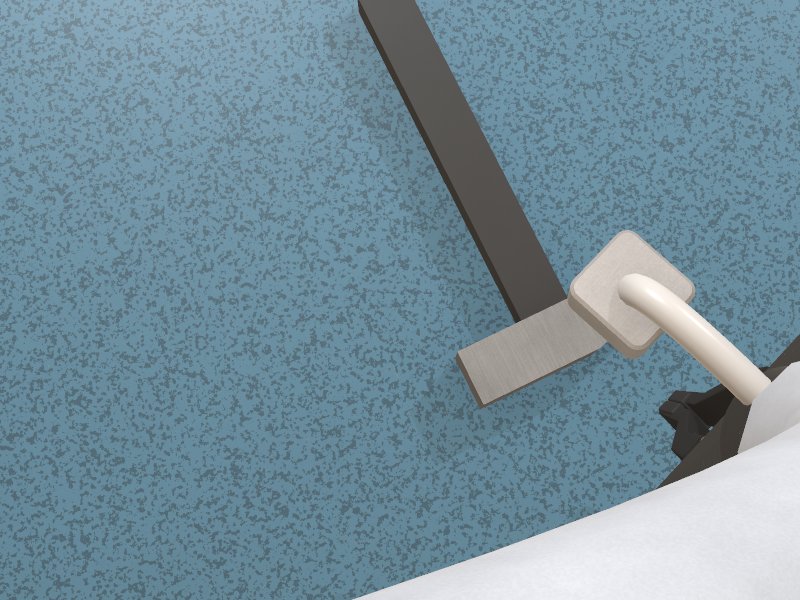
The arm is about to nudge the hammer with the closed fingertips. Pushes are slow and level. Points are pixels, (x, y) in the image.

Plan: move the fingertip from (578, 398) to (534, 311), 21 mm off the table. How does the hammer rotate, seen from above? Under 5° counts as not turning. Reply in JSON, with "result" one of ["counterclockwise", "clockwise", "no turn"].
{"result": "no turn"}
